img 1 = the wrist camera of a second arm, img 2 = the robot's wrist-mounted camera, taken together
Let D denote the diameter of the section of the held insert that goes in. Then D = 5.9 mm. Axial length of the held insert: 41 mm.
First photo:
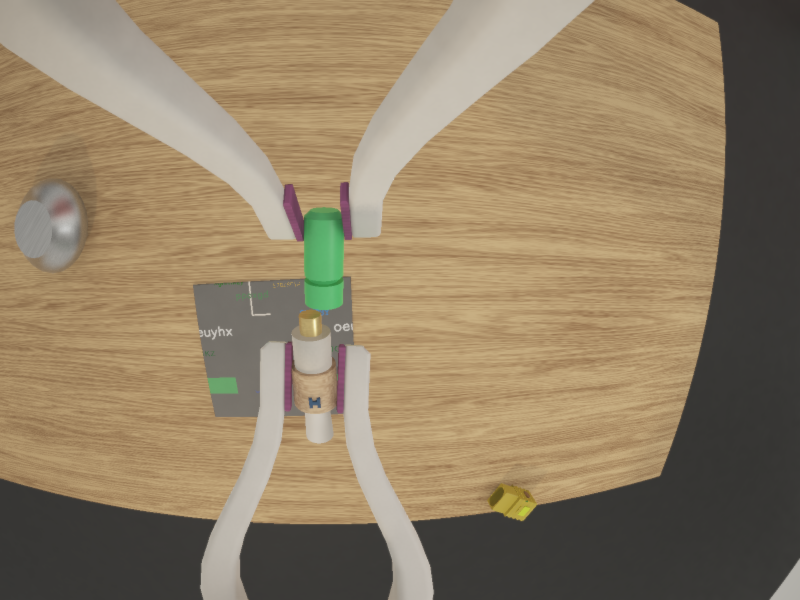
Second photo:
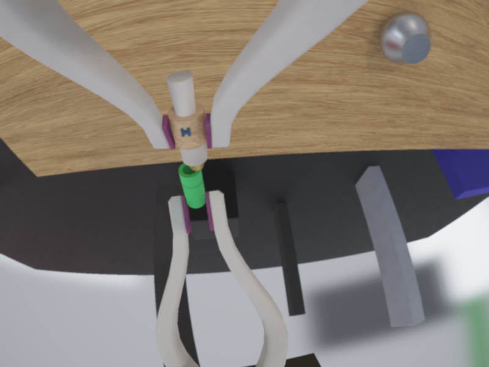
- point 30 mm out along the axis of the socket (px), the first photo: x=326, y=395
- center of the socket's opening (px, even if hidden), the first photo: x=324, y=301
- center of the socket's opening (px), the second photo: x=189, y=169
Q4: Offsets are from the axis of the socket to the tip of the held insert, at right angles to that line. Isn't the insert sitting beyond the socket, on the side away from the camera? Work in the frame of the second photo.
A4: No
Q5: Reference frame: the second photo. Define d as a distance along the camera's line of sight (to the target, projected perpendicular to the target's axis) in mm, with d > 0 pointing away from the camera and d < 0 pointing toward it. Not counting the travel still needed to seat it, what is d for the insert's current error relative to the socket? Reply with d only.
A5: -1.9
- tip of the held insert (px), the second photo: x=197, y=165
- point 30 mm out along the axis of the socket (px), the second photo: x=178, y=111
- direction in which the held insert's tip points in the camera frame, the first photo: [0.04, -0.91, -0.40]
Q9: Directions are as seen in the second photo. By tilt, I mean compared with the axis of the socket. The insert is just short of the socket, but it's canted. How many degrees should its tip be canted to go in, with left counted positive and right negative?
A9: +2°
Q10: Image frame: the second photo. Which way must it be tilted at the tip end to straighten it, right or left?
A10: left
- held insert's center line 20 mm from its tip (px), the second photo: x=189, y=128
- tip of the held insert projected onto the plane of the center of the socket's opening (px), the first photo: x=309, y=303
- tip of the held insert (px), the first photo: x=309, y=314
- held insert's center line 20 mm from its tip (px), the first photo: x=314, y=378
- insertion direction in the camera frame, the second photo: [-0.01, 0.64, 0.77]
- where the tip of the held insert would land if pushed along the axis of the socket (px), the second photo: x=197, y=170
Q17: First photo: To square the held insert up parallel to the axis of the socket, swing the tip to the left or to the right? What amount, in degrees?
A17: right, 2°
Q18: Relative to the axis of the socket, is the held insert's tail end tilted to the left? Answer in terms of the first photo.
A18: no
